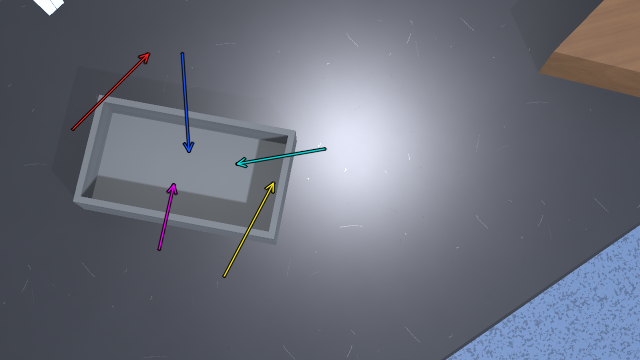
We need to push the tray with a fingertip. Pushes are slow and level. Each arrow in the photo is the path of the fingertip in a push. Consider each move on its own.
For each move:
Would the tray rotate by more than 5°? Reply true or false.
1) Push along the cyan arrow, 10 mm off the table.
false
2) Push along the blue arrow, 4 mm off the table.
false
